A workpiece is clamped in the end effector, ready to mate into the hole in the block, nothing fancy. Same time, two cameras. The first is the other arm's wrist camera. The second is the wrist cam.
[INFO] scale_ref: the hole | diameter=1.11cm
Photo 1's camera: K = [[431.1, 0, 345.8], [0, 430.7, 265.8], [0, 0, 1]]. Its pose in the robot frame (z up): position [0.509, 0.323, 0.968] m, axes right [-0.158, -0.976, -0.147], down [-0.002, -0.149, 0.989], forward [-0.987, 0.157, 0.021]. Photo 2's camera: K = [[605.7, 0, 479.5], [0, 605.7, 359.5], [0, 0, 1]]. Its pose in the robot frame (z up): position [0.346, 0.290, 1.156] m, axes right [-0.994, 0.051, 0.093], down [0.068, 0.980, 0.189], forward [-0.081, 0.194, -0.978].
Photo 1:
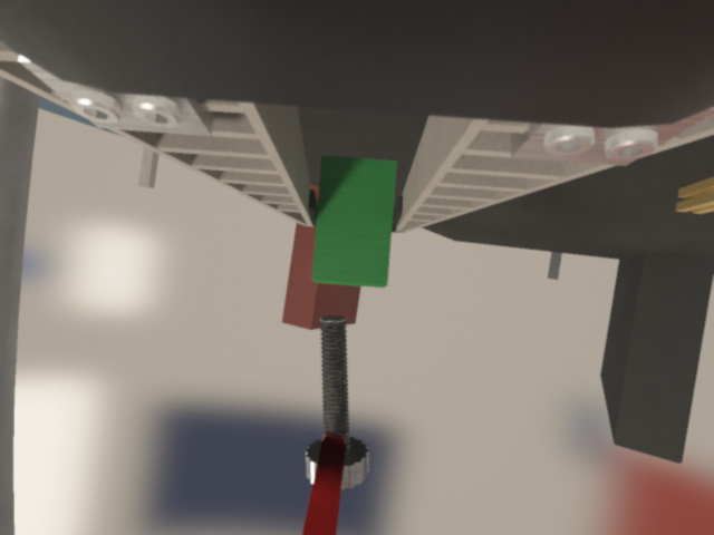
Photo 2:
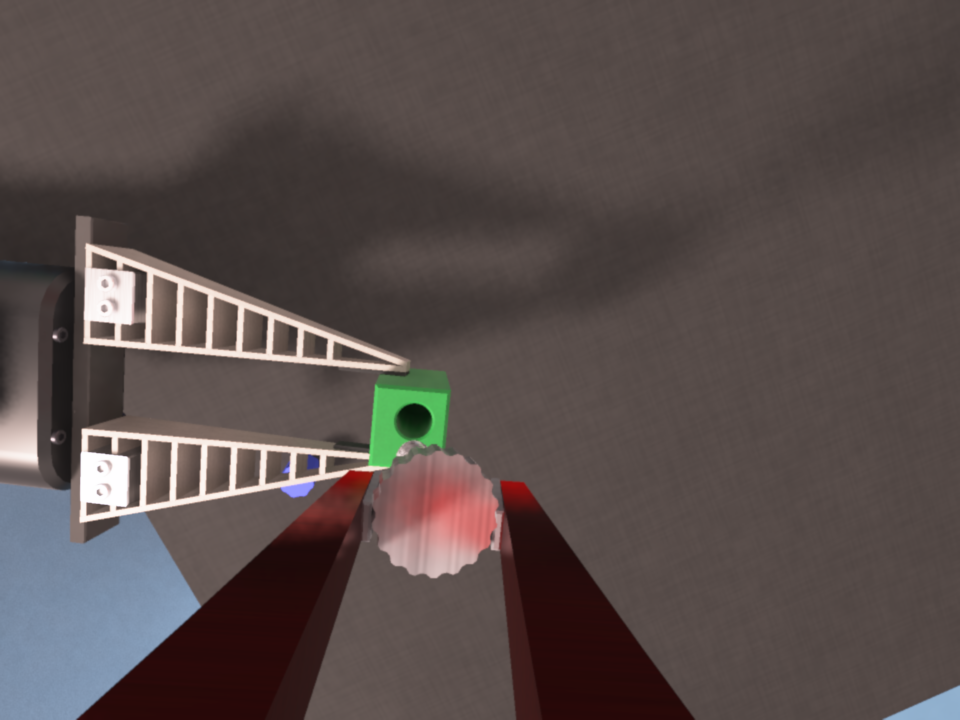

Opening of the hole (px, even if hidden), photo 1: [355, 283]
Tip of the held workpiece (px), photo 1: [333, 317]
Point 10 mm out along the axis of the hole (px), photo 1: [353, 310]
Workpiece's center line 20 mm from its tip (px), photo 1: [334, 370]
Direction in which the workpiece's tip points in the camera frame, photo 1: [-0.03, -1.00, -0.09]
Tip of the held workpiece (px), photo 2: [413, 457]
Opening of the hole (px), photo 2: [414, 421]
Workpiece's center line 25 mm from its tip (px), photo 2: [420, 475]
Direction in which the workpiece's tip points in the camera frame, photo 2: [-0.18, -0.02, 0.98]
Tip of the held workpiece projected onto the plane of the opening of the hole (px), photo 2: [413, 445]
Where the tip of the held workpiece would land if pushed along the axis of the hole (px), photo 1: [335, 282]
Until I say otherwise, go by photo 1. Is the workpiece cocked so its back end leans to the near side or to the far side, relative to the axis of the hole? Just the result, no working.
Far side
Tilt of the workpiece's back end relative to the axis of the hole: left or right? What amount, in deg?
6° right
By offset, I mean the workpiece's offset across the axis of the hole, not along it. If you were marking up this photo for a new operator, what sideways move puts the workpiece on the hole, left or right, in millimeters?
Right, 7 mm
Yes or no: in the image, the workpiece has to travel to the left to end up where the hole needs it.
No
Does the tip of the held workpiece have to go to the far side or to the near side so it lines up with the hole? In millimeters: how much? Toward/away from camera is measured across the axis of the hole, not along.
0 mm
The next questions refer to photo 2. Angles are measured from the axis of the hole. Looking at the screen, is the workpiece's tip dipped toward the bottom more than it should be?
Yes
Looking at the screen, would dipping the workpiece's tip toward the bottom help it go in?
No
